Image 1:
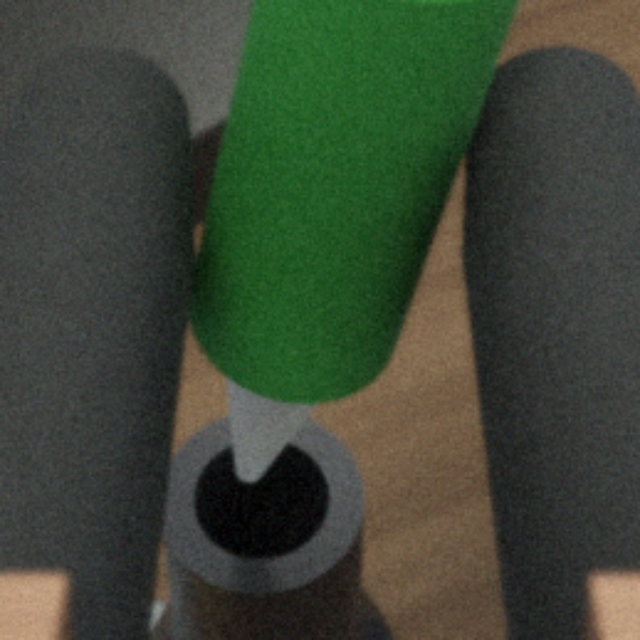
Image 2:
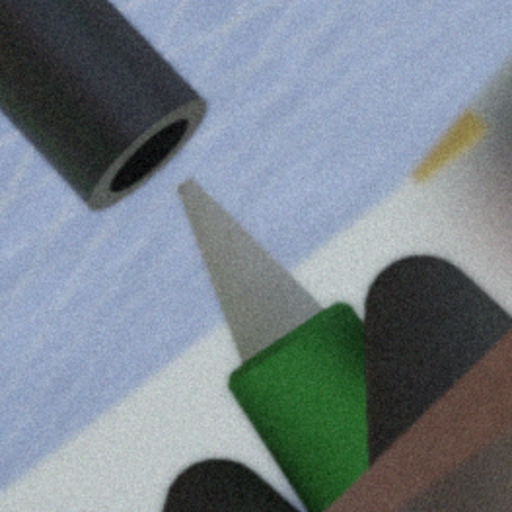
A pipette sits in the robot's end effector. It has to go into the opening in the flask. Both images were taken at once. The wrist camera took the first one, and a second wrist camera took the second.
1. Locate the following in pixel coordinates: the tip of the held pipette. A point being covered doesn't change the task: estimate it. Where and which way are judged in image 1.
(248, 470)

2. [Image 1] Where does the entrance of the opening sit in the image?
(261, 497)

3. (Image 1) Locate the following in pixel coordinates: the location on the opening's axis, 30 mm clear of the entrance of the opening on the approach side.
(249, 258)

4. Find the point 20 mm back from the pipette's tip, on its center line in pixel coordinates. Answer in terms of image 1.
(295, 307)

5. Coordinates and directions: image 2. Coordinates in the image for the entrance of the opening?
(149, 156)

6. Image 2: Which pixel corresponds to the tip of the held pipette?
(184, 182)

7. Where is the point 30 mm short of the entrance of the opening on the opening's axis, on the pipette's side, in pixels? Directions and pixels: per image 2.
(354, 373)

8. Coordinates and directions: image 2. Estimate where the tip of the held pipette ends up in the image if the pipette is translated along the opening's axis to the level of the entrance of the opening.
(153, 150)

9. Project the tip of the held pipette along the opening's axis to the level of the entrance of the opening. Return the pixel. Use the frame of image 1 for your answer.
(250, 502)

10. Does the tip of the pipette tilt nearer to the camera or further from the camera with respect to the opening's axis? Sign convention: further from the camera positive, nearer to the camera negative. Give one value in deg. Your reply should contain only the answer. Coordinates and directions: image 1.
-1.1

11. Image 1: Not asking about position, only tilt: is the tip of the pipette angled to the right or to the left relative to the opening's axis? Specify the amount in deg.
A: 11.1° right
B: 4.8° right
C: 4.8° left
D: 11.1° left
D

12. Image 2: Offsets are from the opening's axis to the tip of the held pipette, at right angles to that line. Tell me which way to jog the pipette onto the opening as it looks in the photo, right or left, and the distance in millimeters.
Left, 0.7 millimeters

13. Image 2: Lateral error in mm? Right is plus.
0.7 mm
